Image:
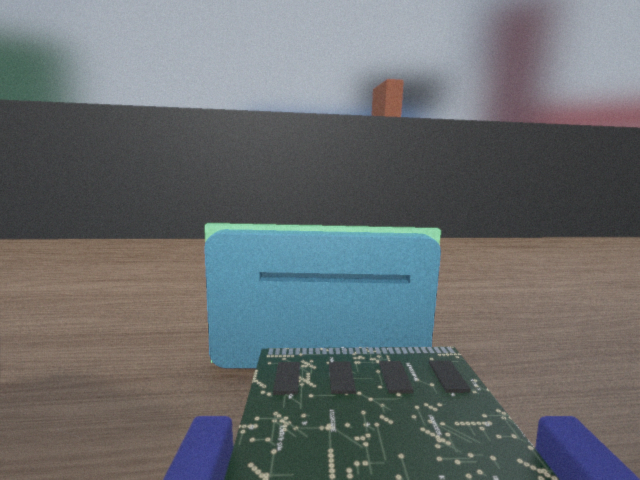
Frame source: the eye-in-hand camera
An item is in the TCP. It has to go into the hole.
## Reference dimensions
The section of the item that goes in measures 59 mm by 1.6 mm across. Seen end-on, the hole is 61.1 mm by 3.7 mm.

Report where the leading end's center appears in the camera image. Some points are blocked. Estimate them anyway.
(358, 349)

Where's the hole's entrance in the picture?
(335, 277)

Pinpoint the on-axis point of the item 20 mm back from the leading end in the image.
(368, 388)

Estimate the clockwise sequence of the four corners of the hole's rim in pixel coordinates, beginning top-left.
(259, 272), (410, 274), (409, 283), (259, 280)

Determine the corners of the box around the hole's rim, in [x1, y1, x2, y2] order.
[259, 272, 410, 283]

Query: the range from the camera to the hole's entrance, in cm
14.7 cm

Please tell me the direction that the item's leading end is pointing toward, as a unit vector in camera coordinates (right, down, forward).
[-0.02, -0.20, 0.98]

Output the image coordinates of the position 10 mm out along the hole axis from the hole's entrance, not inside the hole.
(336, 286)

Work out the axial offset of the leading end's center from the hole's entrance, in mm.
39

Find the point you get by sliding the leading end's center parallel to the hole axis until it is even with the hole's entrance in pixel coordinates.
(347, 301)

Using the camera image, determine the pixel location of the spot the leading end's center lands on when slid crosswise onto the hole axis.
(342, 318)

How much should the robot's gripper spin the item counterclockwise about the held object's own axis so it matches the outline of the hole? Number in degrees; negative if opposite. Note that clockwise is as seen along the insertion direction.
-1

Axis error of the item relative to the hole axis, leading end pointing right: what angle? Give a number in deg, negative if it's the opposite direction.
0

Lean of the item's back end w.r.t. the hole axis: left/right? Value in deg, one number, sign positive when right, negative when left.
0

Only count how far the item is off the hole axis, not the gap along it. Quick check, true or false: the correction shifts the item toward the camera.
True

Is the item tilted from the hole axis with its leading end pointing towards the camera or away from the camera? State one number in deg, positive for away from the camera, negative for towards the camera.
1
